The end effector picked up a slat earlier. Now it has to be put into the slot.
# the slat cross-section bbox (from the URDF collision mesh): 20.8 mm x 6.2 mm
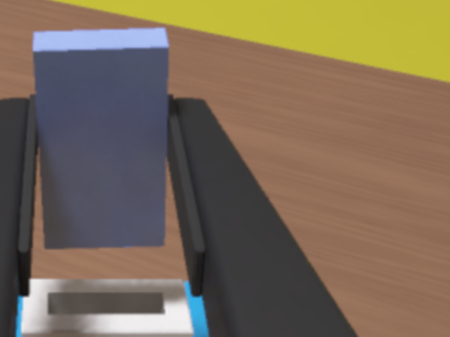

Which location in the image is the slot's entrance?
[105, 303]
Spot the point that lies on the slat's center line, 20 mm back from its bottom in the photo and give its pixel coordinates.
[102, 142]
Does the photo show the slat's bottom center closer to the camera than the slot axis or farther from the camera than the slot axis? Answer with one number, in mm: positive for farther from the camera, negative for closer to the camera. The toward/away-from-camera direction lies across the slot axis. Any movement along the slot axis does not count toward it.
0.8
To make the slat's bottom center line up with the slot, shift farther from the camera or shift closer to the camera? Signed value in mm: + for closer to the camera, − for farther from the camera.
0.8
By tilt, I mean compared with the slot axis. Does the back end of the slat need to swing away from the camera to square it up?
Yes
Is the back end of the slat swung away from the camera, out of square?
No
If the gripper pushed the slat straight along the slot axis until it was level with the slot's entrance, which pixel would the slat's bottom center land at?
[102, 300]
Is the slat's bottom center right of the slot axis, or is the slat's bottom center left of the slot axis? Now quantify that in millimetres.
0.5 mm left
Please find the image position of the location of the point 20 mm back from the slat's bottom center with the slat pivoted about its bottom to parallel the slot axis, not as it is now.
[105, 136]
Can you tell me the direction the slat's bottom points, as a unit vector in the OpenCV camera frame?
[0.03, 0.87, 0.49]
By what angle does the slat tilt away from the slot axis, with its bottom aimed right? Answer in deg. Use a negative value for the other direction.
2
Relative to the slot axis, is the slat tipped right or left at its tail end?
Left
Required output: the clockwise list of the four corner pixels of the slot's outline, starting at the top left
[47, 292], [162, 292], [165, 314], [46, 314]
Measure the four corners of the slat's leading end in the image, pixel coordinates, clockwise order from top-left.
[45, 227], [161, 224], [164, 247], [44, 250]
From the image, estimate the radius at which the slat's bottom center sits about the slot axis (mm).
0.9
